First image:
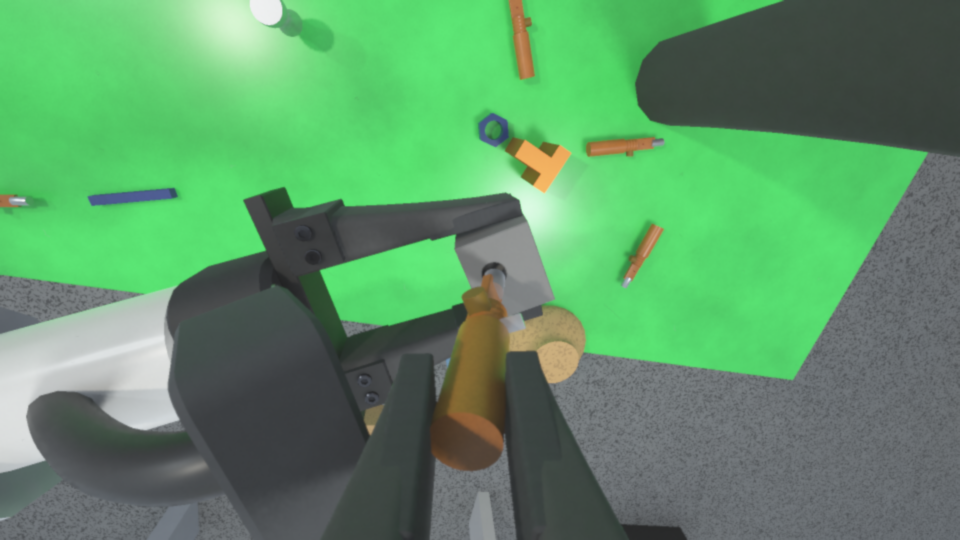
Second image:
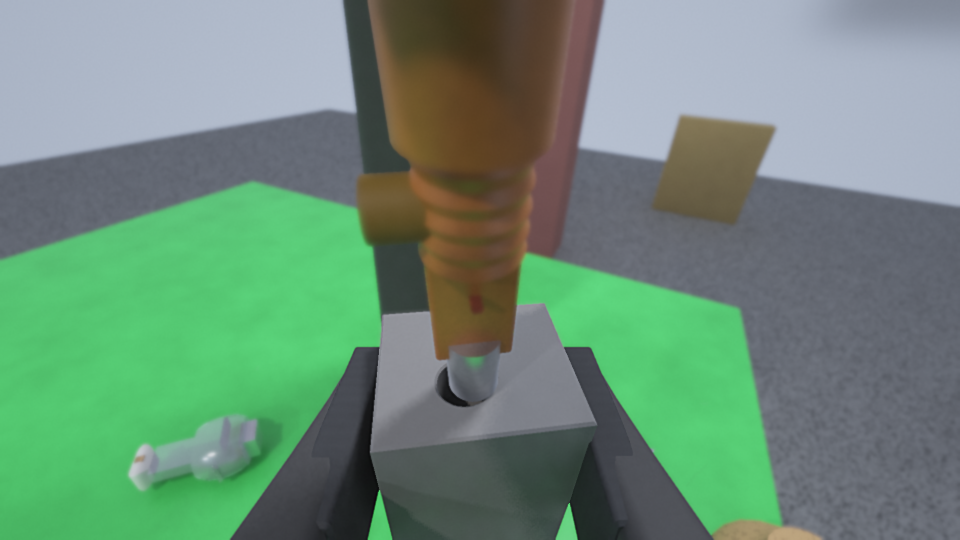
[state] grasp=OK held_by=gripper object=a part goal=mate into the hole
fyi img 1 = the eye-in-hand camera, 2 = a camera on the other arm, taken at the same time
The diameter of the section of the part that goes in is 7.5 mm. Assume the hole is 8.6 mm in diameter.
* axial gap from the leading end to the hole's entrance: 0.7 mm
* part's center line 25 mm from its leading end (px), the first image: [488, 312]
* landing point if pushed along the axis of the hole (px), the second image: [473, 382]
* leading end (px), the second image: [473, 379]

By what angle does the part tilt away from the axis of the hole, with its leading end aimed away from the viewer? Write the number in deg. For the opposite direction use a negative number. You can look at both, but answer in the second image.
8.0

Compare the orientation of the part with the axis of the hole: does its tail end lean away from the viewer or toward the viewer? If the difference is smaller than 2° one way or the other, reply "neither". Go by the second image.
toward
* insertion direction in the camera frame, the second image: [-0.03, 0.81, 0.58]
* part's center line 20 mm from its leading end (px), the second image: [472, 290]
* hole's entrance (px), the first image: [494, 273]
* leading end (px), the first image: [494, 278]
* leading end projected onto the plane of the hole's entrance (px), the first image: [494, 277]
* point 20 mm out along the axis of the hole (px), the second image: [465, 277]
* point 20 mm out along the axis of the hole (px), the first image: [498, 298]
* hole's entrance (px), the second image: [464, 381]

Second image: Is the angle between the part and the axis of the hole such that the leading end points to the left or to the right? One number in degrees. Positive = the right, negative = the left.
1.3

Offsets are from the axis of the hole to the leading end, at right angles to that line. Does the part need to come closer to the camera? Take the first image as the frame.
Yes.

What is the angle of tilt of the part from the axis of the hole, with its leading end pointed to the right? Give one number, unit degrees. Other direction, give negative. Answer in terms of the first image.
8.0

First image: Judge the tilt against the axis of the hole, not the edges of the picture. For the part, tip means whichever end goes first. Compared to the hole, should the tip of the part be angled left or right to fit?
Left.
